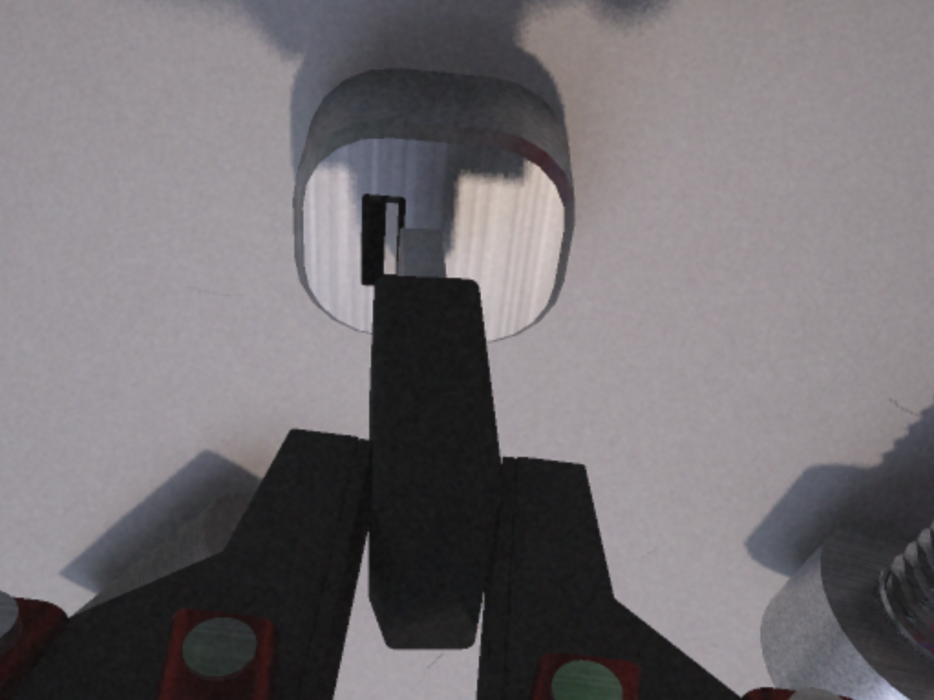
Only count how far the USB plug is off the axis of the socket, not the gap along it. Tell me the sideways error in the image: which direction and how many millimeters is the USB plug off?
Right, 4.3 mm
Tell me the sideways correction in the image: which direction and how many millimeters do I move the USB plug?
Left, 4.3 mm
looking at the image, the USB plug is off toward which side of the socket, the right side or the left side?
the right side
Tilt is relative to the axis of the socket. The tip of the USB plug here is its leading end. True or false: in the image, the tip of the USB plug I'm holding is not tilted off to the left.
False
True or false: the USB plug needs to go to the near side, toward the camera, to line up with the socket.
False
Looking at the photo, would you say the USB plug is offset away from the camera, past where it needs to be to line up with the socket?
No
